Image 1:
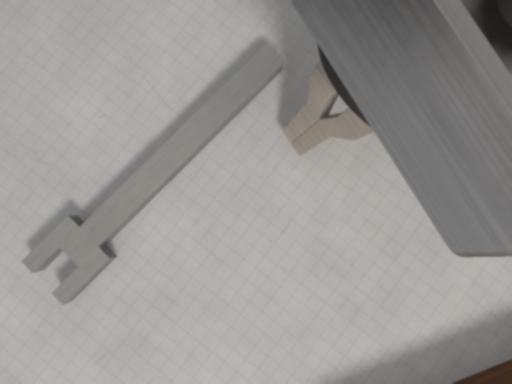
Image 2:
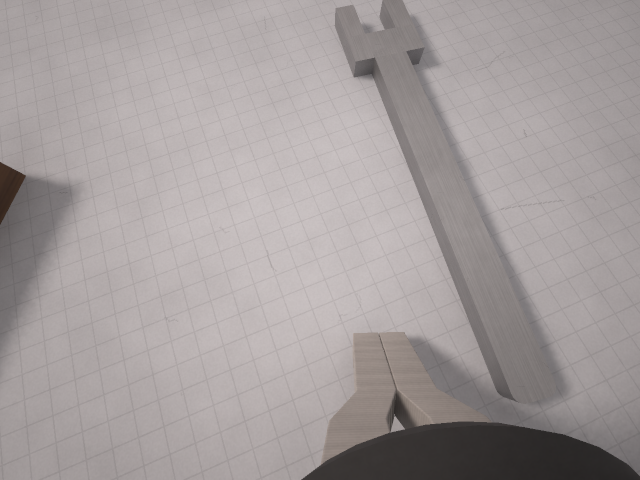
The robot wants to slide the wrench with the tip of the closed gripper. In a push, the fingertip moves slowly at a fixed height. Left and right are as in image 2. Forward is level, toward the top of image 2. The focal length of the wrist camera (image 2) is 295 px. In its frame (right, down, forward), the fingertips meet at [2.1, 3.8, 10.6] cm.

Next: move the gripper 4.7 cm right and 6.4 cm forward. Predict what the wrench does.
It slides, and turns counterclockwise by about 20° (seen from above).

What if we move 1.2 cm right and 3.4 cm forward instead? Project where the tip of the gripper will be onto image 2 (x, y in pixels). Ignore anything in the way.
[404, 252]

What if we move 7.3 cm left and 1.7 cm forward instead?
[182, 295]
